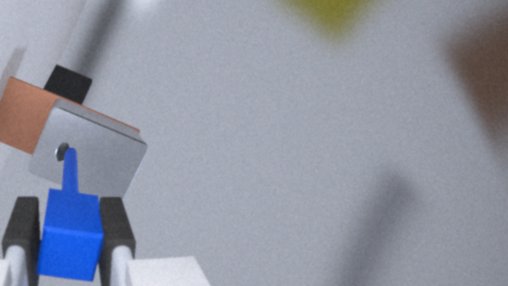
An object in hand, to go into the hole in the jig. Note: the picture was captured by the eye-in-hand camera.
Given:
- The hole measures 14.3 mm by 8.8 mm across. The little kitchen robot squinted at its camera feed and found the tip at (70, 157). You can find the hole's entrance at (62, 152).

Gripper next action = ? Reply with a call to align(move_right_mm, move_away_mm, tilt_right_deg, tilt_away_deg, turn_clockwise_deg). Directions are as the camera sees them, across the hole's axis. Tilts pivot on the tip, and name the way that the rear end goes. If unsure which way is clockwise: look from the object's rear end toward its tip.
align(-5.0, 13.6, 0, 0, 13)

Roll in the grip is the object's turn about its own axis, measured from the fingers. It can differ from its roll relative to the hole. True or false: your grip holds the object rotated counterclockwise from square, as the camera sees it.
False

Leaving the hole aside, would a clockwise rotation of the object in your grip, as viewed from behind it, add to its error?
Yes
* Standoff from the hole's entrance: 54.6 mm
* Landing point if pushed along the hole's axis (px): (70, 134)
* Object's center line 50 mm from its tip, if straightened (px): (69, 194)
